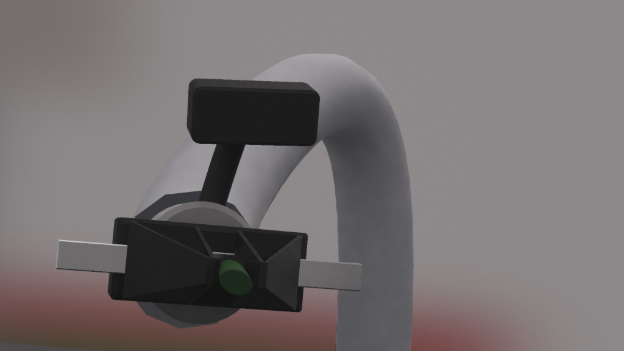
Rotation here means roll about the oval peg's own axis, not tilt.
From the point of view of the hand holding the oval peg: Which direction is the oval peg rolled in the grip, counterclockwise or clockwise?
counterclockwise
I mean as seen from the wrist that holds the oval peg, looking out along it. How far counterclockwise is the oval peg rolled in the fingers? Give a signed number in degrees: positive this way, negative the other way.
17
